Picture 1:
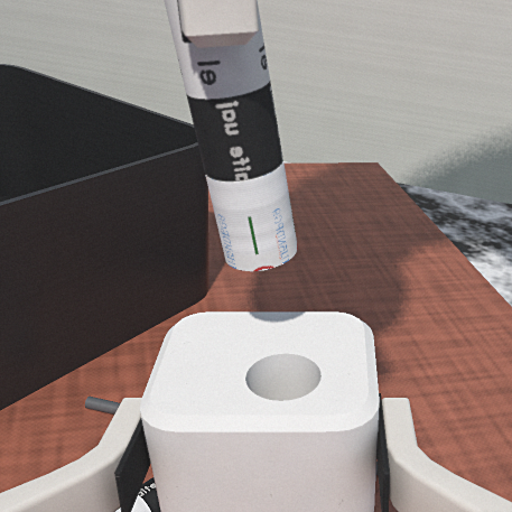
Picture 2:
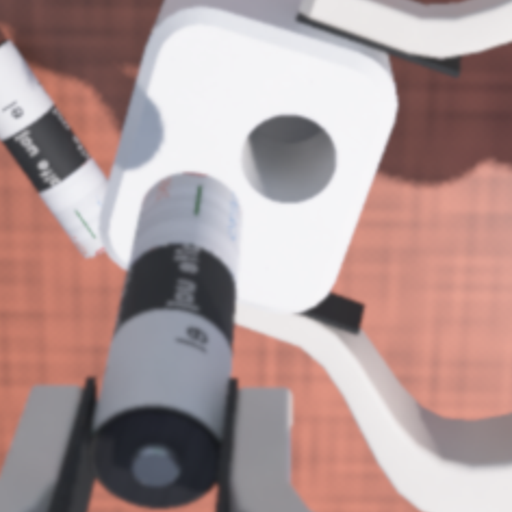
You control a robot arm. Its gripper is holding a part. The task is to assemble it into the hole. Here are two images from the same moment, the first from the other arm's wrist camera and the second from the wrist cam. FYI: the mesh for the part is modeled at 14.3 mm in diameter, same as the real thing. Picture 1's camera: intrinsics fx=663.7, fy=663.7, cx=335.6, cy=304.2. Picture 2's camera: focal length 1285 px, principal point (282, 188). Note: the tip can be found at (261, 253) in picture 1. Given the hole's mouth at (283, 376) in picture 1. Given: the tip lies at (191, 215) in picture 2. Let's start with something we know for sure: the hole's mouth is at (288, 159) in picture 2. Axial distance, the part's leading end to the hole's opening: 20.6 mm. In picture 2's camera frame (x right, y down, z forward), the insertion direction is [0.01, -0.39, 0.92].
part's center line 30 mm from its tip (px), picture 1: (231, 101)

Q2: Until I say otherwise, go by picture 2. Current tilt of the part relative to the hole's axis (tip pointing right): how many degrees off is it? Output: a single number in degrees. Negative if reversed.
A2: -0.9
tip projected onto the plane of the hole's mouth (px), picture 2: (202, 160)
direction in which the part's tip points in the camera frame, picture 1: [0.11, 0.82, 0.56]
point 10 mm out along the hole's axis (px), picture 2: (288, 184)
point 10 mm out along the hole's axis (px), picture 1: (281, 334)

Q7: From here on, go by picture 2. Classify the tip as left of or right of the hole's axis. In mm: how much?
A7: left, 13.1 mm
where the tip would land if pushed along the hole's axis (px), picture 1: (267, 339)

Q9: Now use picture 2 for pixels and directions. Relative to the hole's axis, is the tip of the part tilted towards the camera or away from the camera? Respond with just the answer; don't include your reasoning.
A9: towards

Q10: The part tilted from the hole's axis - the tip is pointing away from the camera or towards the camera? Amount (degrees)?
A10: towards, 6.6°

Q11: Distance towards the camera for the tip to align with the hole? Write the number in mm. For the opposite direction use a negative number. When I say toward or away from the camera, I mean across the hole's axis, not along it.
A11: 1.8

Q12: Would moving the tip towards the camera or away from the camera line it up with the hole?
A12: towards
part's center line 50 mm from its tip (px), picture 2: (155, 461)
